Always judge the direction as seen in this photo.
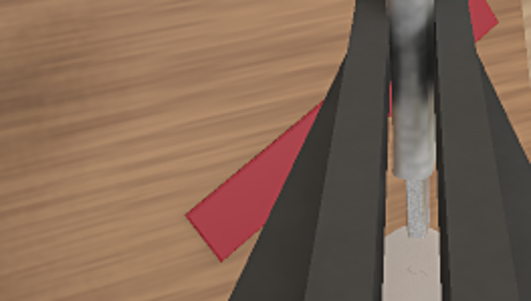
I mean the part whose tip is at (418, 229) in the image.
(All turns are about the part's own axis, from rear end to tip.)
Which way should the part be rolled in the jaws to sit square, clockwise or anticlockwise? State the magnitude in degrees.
Anticlockwise, 9 deg
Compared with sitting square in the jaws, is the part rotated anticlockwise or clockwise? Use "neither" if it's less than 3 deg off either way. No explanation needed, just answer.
Clockwise
